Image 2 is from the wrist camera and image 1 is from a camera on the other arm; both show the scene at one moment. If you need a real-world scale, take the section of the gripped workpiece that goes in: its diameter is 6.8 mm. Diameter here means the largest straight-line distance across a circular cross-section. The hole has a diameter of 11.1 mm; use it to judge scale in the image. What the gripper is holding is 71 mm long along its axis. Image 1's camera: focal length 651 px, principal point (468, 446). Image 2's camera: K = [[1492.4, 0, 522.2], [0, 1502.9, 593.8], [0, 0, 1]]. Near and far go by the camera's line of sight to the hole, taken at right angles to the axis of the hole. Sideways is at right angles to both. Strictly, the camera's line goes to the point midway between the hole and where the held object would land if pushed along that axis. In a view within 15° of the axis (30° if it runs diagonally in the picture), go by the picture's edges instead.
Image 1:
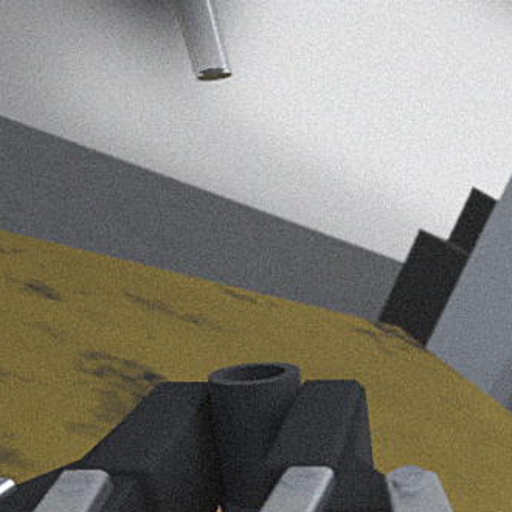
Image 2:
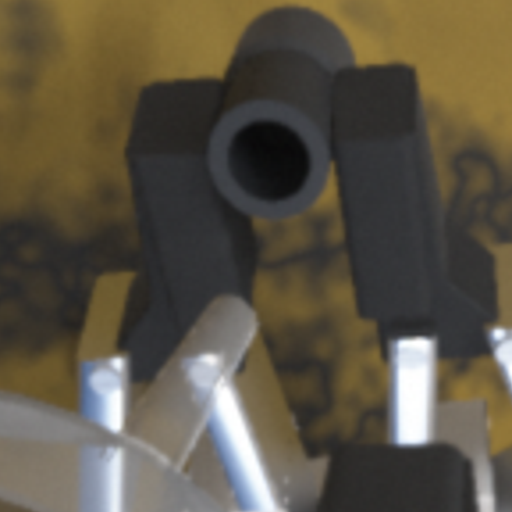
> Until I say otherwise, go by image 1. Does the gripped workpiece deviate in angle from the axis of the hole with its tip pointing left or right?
Right
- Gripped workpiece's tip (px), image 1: (214, 76)
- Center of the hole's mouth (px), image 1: (254, 372)
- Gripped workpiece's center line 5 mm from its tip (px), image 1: (204, 39)
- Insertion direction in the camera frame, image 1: [0.02, 0.93, 0.36]
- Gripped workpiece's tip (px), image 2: (232, 319)
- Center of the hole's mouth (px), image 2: (269, 161)
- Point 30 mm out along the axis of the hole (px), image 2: (243, 248)
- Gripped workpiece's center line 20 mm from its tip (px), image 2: (176, 407)
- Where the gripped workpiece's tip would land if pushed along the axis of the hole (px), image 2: (274, 168)
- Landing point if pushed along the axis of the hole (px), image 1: (255, 374)

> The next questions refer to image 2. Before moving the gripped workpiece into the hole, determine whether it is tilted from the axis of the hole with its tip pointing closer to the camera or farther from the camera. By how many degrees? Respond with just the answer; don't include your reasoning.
3° closer

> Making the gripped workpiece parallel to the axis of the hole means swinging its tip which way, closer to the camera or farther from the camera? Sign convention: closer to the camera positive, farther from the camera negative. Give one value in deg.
-3

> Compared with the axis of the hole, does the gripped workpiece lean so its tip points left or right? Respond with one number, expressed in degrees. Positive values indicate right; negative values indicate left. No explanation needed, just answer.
8
